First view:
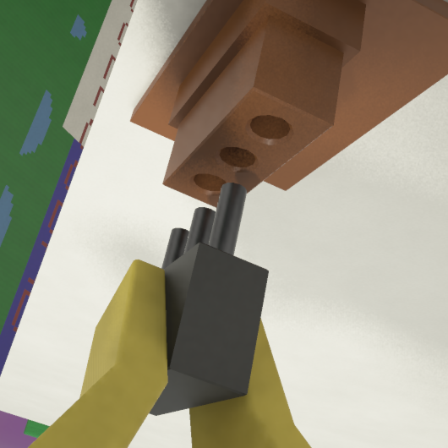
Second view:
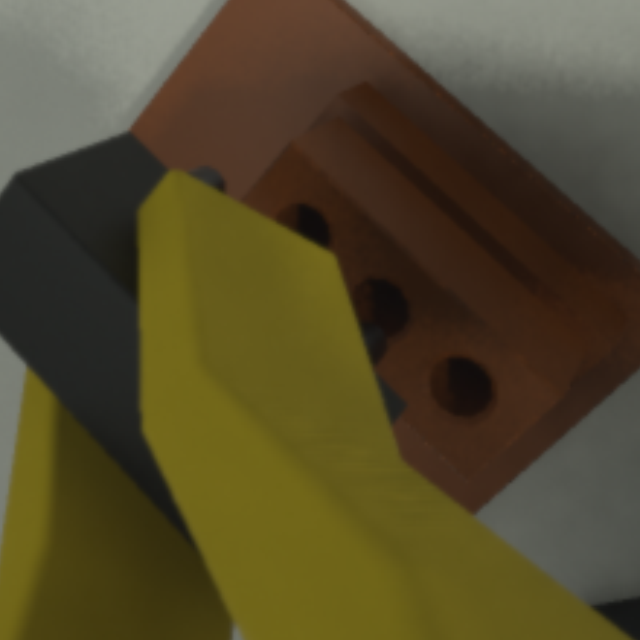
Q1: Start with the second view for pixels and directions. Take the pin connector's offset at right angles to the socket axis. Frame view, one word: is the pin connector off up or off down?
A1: up
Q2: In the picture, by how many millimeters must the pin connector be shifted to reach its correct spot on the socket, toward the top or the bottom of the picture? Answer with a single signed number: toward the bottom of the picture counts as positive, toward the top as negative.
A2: +6.3 mm
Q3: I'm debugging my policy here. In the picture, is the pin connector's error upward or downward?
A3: Upward
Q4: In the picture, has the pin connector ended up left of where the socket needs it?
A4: Yes
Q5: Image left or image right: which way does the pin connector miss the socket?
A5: Image left
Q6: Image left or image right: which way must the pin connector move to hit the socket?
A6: Image right
